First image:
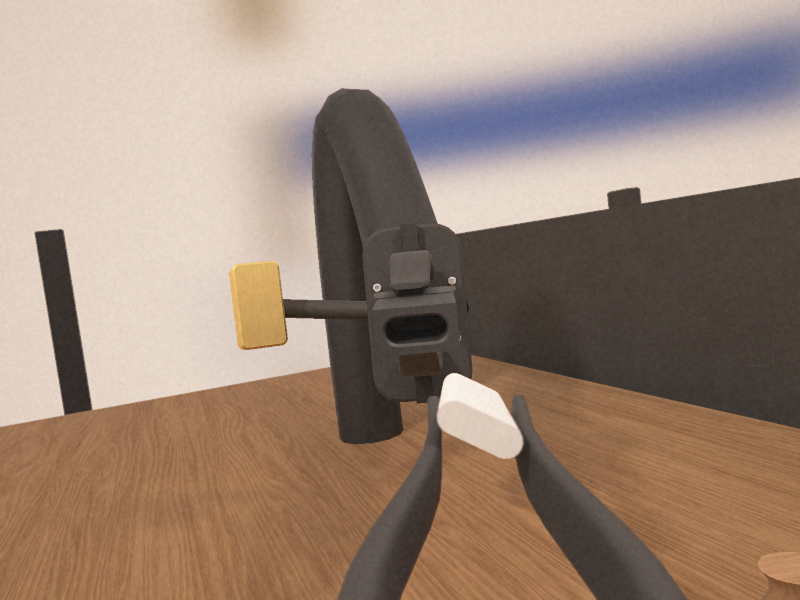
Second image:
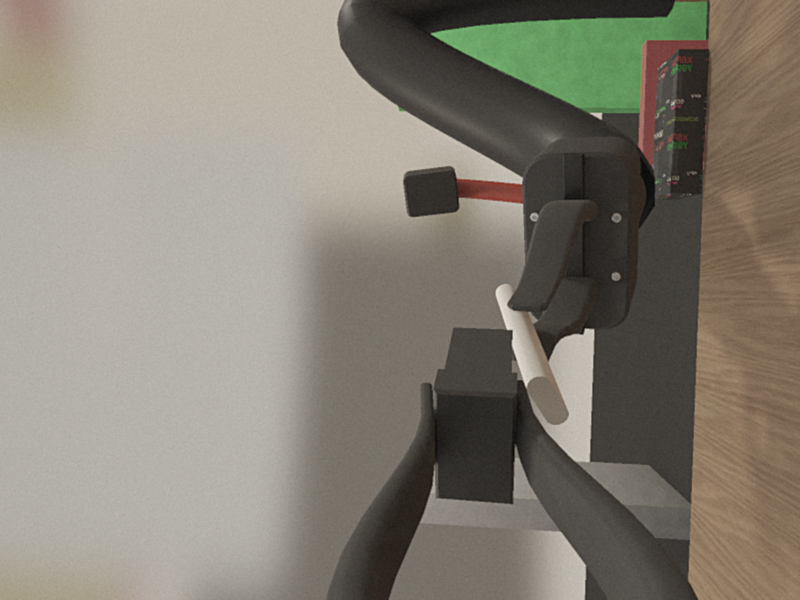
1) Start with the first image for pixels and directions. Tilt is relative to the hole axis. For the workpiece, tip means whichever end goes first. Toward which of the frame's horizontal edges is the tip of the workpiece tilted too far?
Toward the bottom edge
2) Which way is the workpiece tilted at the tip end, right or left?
Right
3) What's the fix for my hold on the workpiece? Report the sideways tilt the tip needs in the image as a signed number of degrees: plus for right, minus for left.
-3°
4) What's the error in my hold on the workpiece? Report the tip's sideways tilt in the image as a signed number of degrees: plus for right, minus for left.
3°
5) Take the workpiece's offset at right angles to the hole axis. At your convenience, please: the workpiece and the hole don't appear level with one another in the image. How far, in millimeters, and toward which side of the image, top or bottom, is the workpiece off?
Toward the bottom, 20.4 mm
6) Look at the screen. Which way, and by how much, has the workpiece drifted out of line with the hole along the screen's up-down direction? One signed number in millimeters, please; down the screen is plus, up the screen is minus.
+20.4 mm
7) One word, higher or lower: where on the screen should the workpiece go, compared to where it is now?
higher
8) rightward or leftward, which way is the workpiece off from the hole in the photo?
rightward
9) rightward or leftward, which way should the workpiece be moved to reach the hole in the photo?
leftward
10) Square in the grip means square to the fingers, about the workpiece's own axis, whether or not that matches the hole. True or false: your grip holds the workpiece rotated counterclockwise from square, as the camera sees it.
False
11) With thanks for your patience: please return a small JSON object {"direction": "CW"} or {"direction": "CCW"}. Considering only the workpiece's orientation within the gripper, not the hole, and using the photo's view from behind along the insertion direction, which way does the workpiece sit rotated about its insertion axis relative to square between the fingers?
{"direction": "CW"}
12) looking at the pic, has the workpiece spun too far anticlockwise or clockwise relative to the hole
clockwise
